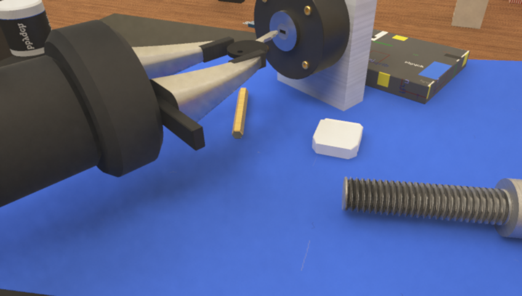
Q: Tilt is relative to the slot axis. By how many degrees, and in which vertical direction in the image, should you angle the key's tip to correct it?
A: 7° down
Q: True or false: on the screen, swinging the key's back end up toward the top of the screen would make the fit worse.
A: False
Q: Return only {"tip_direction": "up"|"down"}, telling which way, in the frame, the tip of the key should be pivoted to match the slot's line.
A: {"tip_direction": "down"}
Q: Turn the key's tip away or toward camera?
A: toward
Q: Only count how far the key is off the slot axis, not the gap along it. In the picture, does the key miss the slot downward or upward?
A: It misses upward in the picture.
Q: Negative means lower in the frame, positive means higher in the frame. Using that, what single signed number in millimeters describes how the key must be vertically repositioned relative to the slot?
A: -1 mm
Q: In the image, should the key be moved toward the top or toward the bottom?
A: Bottom
